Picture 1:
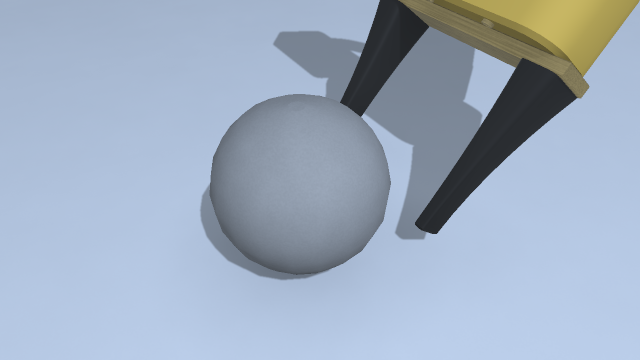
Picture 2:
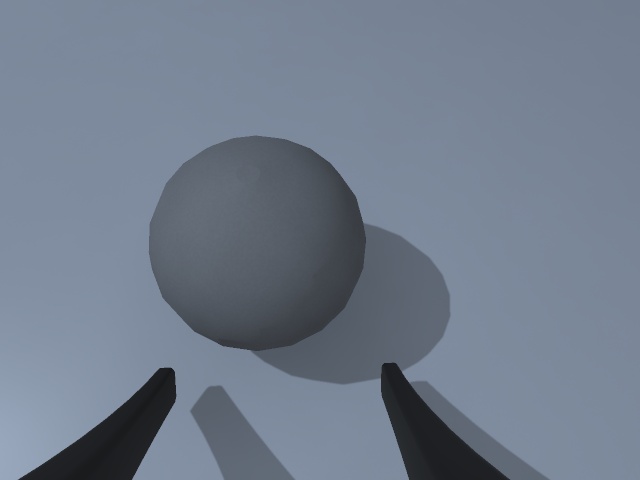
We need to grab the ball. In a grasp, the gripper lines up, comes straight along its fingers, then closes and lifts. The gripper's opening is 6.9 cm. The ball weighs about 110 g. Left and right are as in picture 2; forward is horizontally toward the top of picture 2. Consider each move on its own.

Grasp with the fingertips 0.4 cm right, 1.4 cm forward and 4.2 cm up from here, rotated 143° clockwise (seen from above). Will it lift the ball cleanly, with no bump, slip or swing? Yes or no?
No

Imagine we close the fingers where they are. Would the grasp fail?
Yes

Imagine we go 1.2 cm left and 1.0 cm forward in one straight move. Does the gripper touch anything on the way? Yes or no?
No
